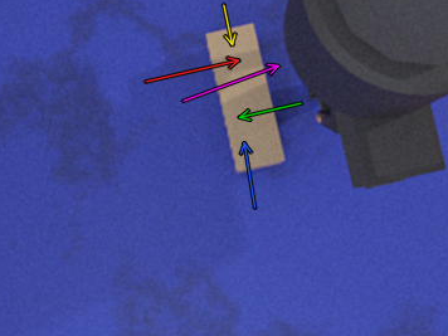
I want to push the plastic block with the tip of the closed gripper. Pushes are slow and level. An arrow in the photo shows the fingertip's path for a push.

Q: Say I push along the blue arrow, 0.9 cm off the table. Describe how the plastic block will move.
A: It slides along with almost no turn.
